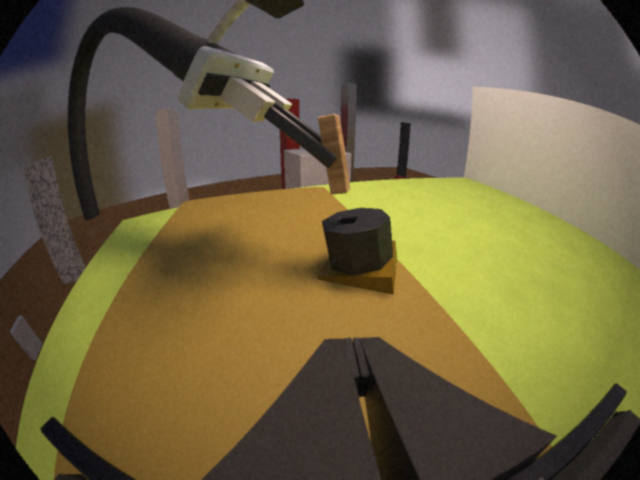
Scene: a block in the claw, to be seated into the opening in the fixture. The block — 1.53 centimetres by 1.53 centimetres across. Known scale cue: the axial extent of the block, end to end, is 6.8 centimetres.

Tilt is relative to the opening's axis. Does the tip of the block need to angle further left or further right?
Further right
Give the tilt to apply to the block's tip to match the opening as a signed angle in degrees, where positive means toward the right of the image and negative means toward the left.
+2°
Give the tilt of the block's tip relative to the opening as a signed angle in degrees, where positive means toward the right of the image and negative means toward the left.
-2°
